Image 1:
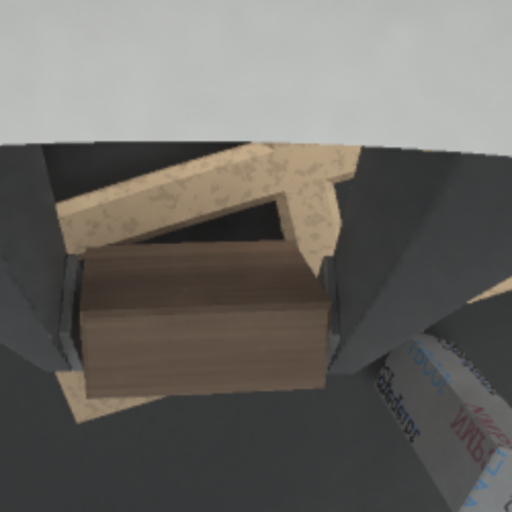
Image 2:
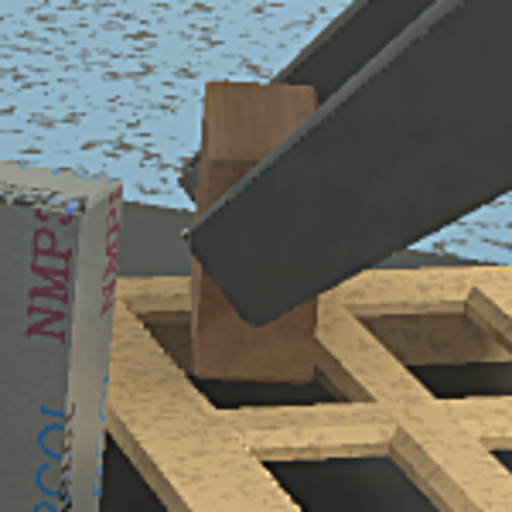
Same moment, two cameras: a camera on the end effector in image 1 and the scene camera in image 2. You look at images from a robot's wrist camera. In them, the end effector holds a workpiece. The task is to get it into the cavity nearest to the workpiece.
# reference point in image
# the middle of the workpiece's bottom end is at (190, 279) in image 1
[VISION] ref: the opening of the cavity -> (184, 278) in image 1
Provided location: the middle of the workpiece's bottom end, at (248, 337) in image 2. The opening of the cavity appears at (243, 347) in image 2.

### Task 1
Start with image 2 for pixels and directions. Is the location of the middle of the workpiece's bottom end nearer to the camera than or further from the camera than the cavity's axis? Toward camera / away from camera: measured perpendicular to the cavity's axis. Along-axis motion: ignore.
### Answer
Nearer
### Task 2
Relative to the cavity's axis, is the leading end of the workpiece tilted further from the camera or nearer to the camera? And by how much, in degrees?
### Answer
1 degree nearer
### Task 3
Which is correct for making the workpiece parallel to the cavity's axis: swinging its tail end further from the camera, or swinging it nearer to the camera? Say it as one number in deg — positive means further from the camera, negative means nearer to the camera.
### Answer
-1
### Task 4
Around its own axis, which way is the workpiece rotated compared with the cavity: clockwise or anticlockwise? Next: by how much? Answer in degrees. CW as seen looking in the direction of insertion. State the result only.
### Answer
16 degrees clockwise
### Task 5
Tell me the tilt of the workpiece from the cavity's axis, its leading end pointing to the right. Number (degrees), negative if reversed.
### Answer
0
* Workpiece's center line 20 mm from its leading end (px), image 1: (200, 320)
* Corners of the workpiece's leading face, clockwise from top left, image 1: (91, 249), (287, 243), (283, 308), (94, 316)
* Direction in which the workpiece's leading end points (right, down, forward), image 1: [-0.10, -0.48, 0.87]
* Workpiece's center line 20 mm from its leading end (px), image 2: (258, 204)
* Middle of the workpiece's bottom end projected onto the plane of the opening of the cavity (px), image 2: (247, 350)
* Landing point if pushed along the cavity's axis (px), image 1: (189, 276)
